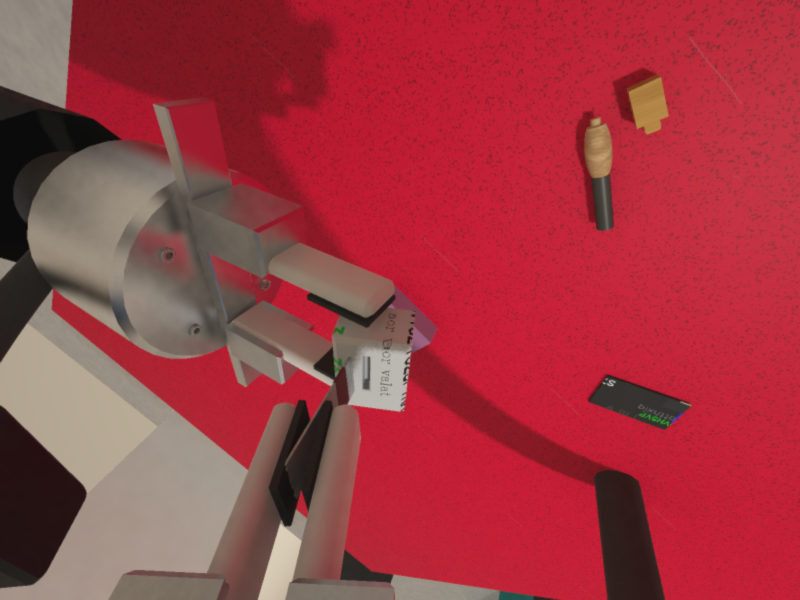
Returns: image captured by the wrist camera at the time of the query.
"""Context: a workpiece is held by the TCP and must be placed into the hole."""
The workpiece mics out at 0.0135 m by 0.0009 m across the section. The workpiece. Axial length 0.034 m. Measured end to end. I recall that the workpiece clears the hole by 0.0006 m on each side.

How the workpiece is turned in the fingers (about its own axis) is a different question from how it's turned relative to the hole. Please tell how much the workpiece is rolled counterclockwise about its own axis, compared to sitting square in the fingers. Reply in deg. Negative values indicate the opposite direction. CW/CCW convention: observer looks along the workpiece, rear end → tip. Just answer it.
0

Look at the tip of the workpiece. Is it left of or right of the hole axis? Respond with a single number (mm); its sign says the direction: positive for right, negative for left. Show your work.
Tip at (351, 374), hole at (366, 374)
Gap along the axis ≈ 0.6 mm
Pushed straight in, it lands at (352, 372)
Its miss has a component of 13.9 px left
Scale that way ≈ 3.42 px/mm
Offset = 13.9 / 3.42 = 4.1 mm
So: -4.1

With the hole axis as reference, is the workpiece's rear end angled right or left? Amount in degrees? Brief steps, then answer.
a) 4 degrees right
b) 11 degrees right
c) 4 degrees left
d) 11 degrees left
Tip at (351, 374)
30 mm back along its center line: (299, 467)
If it were straight, that would be at (322, 476)
The difference has a component of 25.2 px left
At about 4.45 px/mm, that's 25.2 / 4.45 = 5.7 mm
Its rear end leans asin(5.7 / 30) = 11° that way, so its tip points right
So: d

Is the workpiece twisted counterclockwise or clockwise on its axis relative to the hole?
Counterclockwise
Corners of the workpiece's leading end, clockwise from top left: (348, 356), (351, 357), (354, 390), (351, 389)
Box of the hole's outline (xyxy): [362, 356, 369, 390]
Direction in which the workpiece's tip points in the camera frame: [0.29, -0.54, 0.79]
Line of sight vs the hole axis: 51 degrees
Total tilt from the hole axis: 11 degrees
